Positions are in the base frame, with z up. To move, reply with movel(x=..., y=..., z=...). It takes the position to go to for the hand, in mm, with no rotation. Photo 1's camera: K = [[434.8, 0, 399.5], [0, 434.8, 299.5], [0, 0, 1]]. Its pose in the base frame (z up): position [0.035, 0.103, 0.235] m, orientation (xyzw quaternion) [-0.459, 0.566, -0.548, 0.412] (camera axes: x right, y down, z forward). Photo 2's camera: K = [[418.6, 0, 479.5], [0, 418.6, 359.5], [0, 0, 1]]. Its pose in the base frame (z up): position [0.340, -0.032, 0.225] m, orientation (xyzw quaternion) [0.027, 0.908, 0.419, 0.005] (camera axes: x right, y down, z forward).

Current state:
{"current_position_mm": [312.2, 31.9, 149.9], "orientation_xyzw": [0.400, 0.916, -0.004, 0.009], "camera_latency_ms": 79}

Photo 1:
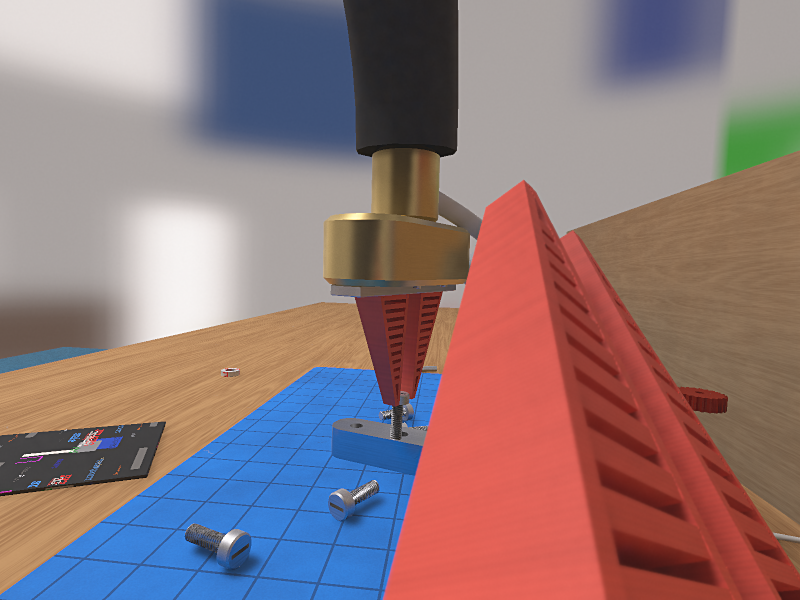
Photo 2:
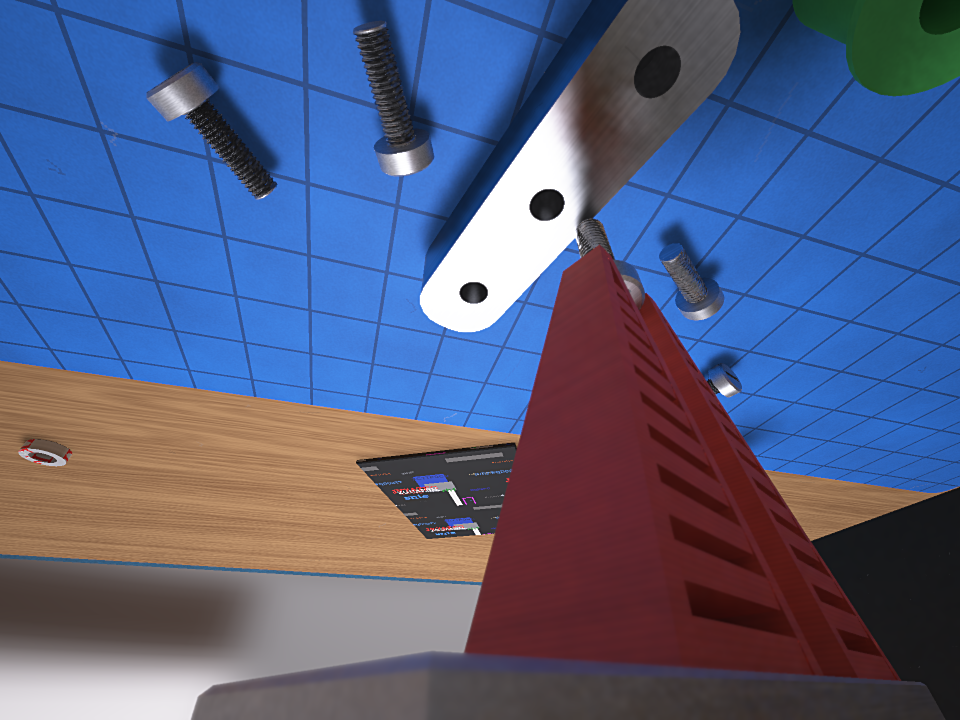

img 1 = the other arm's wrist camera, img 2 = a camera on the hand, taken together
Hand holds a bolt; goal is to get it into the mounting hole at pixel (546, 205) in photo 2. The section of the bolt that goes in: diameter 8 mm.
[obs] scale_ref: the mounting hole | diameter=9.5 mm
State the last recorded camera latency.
79 ms

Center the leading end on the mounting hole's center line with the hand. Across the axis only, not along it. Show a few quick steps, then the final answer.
Now at [312.2, 31.9, 149.9]
Move by [11.8, -7.2, 0.0]
x: 312.2 + 11.8 = 324.0
y: 31.9 - 7.2 = 24.7
z: 149.9 + 0.0 = 149.9
Answer: movel(x=324.0, y=24.7, z=149.9)
